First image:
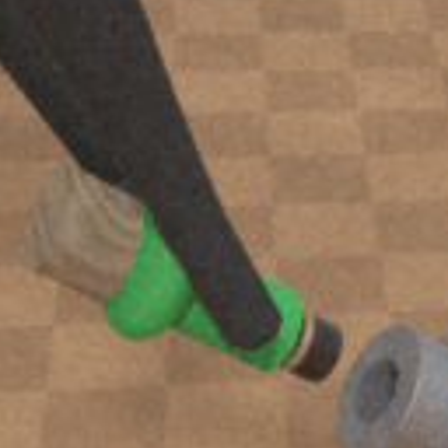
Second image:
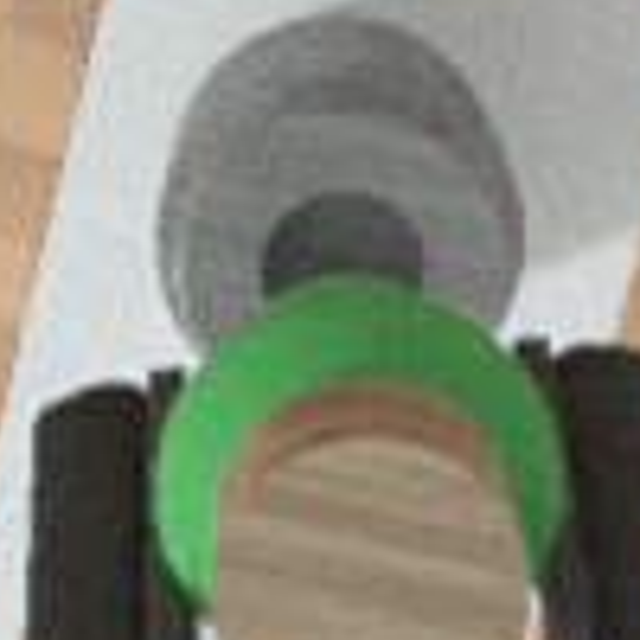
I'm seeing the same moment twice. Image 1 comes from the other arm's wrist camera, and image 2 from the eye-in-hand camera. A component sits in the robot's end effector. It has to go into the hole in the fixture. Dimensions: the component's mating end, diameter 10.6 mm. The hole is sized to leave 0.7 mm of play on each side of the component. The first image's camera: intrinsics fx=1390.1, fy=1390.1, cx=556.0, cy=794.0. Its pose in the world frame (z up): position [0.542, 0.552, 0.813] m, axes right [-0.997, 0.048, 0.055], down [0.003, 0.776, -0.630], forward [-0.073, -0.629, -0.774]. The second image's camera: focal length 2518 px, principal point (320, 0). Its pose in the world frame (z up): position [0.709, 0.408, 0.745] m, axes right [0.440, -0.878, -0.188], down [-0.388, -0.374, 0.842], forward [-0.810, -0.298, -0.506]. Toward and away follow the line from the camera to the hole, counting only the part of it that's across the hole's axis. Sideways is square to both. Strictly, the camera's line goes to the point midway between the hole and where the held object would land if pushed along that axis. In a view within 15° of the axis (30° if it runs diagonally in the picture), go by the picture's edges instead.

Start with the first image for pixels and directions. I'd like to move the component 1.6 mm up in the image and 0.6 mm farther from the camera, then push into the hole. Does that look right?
No. That move goes the wrong way. Shift the component 1.6 mm down in the image and 0.6 mm farther from the camera. Then guide it straight in.
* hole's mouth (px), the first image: (376, 390)
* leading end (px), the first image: (325, 354)
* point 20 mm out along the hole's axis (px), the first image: (278, 342)
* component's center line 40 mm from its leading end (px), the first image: (100, 242)
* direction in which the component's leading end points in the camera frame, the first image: [0.72, 0.20, 0.67]
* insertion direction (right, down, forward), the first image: [0.71, 0.20, 0.67]
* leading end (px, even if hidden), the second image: (342, 338)
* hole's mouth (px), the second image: (343, 272)
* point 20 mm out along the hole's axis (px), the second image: (351, 346)
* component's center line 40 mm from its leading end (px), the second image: (364, 539)
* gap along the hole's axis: 11.9 mm
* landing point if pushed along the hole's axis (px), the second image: (339, 295)
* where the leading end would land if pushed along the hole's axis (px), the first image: (381, 382)
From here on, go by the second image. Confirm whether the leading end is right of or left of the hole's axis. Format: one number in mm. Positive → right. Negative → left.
-0.3
